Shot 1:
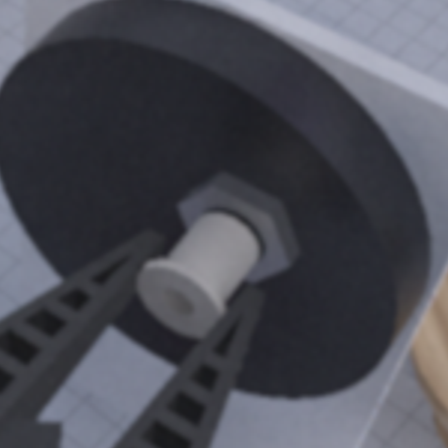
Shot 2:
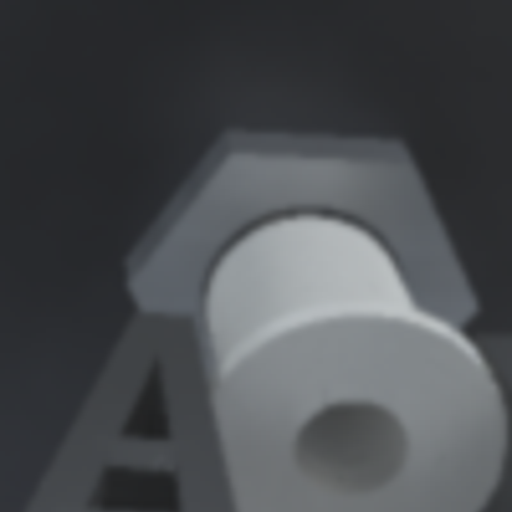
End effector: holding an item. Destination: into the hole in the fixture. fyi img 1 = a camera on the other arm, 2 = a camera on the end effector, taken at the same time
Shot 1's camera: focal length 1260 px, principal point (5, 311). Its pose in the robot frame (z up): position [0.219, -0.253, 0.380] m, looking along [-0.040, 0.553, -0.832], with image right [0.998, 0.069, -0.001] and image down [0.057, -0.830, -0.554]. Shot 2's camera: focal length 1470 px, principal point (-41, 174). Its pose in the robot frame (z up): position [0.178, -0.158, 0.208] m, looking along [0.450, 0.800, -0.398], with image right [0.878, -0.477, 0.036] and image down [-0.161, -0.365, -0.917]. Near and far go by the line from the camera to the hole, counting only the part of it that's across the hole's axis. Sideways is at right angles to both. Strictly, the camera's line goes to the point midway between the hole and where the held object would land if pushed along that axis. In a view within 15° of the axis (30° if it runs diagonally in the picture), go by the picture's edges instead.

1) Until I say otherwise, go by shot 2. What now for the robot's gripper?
It's lined up and straight, so push it straight in.
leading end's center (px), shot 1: (227, 239)
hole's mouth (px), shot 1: (232, 235)
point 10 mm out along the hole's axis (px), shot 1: (209, 263)
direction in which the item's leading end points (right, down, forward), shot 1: [0.58, -0.68, 0.45]
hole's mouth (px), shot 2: (302, 297)
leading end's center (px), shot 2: (303, 304)
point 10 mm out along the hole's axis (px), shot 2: (320, 356)
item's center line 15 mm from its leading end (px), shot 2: (334, 399)
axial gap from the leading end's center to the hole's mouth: 1.9 mm
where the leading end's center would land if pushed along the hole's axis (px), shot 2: (299, 293)
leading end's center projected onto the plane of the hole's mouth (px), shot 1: (231, 234)
